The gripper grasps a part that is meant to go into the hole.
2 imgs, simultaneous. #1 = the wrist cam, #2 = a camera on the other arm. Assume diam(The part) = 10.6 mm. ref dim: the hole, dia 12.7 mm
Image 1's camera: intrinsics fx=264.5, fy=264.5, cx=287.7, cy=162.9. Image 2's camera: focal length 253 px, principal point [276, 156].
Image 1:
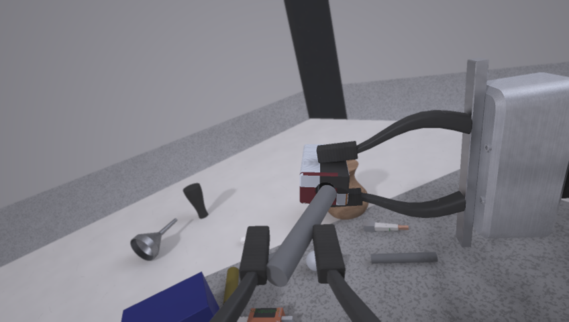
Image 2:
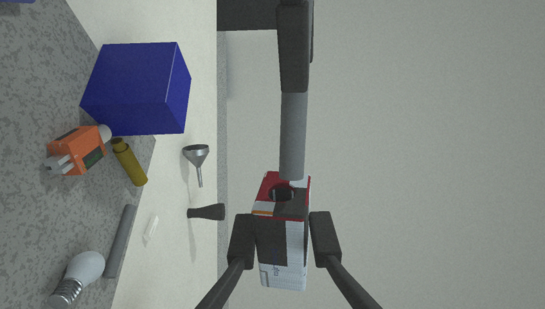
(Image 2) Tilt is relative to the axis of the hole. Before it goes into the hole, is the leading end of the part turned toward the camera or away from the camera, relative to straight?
toward

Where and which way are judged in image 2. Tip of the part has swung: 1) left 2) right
1

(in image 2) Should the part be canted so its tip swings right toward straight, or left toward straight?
Right

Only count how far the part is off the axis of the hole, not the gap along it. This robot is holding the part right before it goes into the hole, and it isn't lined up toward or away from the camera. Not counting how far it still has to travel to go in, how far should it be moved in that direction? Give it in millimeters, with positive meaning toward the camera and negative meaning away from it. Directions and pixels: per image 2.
-2.0 mm

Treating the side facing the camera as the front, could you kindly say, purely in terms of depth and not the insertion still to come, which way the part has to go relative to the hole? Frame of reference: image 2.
Toward the back

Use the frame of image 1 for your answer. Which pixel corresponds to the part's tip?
[328, 192]

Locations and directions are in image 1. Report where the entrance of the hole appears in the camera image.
[325, 191]

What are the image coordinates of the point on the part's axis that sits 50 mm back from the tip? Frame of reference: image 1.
[294, 245]

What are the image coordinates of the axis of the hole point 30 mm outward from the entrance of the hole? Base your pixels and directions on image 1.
[326, 220]

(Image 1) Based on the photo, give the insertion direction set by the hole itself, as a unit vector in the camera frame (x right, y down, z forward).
[0.11, -0.43, 0.89]

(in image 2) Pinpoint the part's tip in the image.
[291, 177]

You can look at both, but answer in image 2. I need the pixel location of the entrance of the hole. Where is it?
[281, 191]

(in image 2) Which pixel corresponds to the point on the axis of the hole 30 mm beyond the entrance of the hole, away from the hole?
[278, 131]

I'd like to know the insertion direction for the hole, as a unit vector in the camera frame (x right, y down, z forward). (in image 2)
[0.05, 0.85, 0.52]

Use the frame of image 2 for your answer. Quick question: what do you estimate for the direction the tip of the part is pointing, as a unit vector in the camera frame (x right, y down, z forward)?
[-0.03, 0.98, 0.22]

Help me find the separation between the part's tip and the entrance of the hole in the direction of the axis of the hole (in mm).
9.3 mm

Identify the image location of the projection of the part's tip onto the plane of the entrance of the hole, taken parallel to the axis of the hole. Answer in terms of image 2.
[291, 194]

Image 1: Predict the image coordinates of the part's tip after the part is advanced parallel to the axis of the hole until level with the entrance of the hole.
[327, 185]

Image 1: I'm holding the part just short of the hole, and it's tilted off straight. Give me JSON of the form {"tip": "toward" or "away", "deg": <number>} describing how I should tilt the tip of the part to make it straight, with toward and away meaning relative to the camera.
{"tip": "toward", "deg": 3}
